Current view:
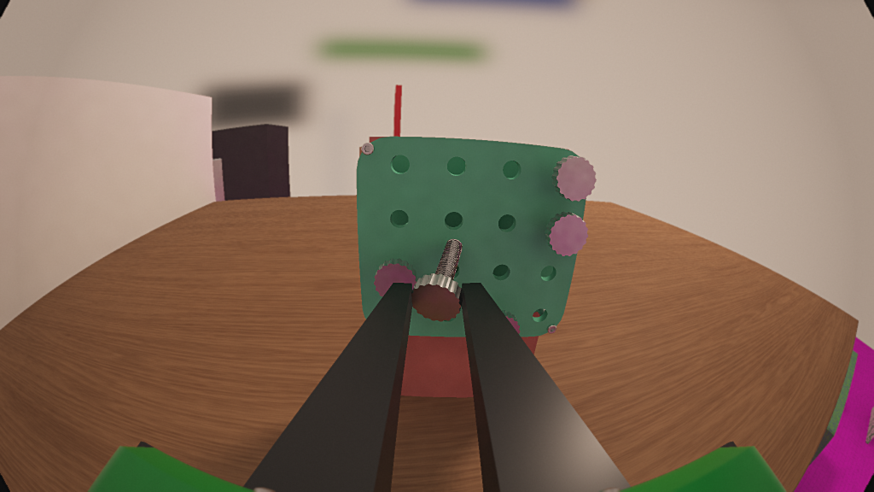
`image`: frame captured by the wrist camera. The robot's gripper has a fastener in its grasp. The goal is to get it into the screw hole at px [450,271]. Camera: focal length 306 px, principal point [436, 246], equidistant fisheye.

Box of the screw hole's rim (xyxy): [442, 262, 459, 279]
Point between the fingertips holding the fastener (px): [437, 292]
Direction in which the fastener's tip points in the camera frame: [0.22, -0.55, 0.81]
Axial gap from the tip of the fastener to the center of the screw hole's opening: 1 mm
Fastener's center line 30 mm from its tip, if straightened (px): [458, 271]
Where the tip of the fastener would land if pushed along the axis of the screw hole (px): [454, 244]

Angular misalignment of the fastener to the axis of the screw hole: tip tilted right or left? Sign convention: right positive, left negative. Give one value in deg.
+15

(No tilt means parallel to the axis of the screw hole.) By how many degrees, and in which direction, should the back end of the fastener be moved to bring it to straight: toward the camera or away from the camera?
13°, toward the camera

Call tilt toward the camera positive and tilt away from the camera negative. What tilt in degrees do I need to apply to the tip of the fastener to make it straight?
-13°

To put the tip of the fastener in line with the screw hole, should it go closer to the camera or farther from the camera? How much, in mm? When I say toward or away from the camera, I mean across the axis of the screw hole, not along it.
Farther, 13 mm

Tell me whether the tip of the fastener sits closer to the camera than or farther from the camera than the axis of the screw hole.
Closer
